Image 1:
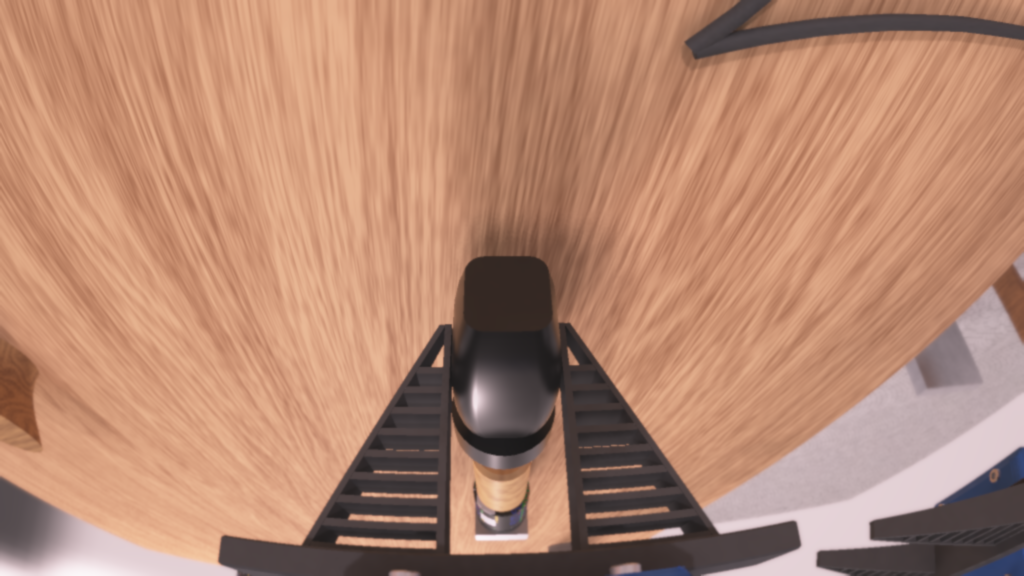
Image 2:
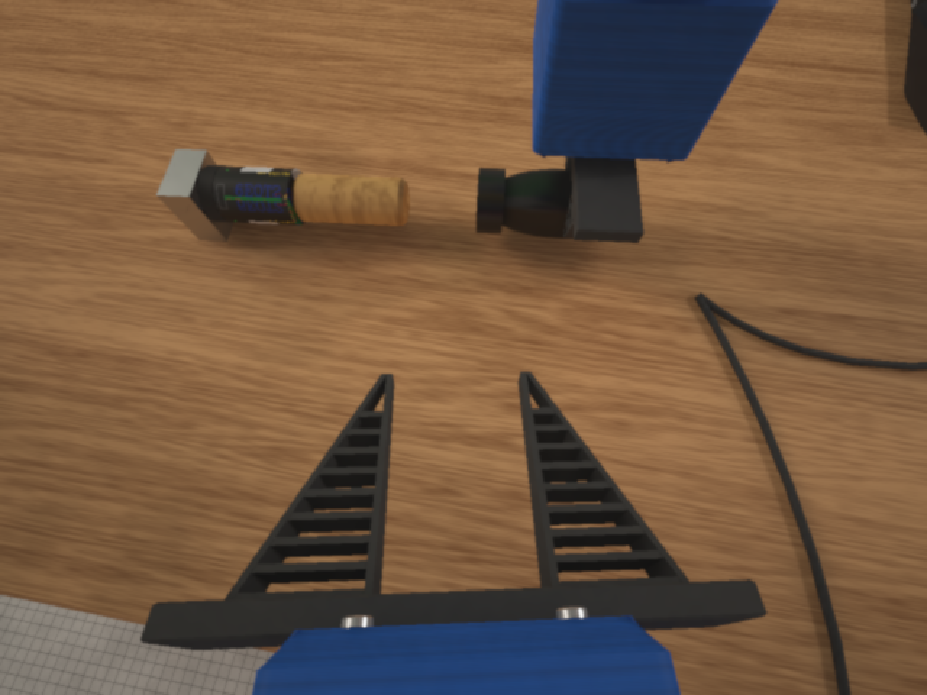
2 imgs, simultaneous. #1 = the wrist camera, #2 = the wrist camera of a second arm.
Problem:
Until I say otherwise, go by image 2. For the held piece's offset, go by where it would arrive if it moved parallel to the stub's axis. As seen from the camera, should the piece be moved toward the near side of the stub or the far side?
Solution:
far
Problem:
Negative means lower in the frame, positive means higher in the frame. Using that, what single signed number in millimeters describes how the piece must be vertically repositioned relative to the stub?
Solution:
-2 mm
